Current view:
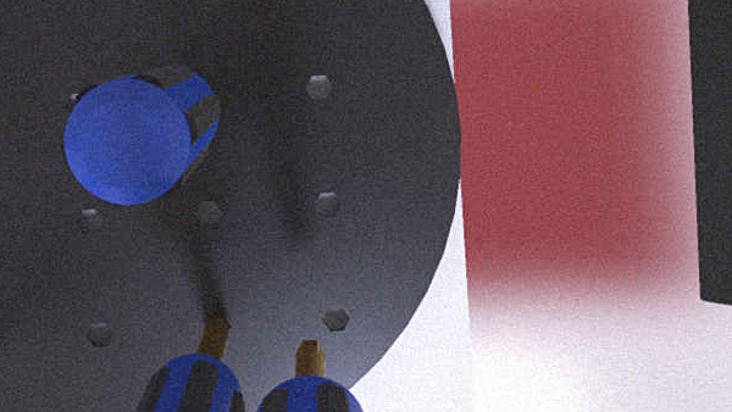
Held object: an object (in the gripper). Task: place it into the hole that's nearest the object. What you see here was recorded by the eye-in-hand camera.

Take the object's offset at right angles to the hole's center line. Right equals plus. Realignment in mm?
6.9 mm

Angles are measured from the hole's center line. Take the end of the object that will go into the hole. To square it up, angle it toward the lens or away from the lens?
Toward the lens

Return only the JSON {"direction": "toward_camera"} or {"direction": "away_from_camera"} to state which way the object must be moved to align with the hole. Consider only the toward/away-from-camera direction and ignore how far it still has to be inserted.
{"direction": "away_from_camera"}

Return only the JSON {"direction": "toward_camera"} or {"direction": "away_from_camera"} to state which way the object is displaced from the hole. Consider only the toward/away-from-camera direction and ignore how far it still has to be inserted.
{"direction": "toward_camera"}
